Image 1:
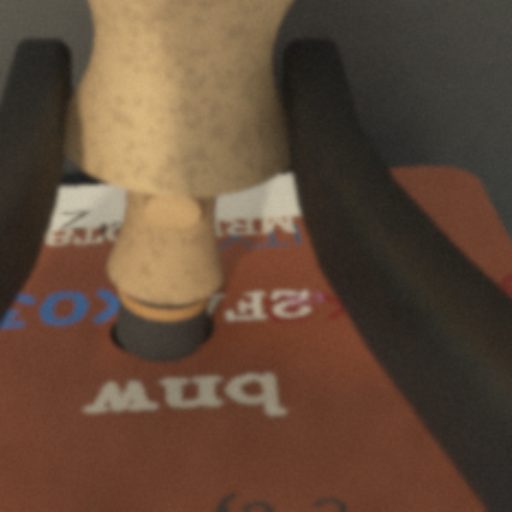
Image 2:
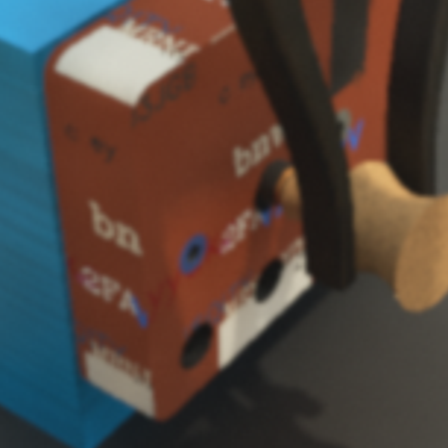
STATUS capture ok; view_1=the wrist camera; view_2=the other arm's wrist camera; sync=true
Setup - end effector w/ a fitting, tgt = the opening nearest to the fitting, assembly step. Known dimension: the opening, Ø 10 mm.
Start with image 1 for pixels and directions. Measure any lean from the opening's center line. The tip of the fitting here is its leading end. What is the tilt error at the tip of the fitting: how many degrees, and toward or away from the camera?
8° away from the camera
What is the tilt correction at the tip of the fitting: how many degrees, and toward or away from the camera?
8° toward the camera
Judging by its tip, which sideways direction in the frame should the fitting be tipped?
Right
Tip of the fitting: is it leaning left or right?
Left.
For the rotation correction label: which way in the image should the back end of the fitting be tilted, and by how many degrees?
Left, 7°
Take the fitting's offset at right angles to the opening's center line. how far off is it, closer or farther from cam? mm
closer, 2.8 mm
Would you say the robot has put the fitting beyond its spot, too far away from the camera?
No
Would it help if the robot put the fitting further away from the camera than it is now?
Yes
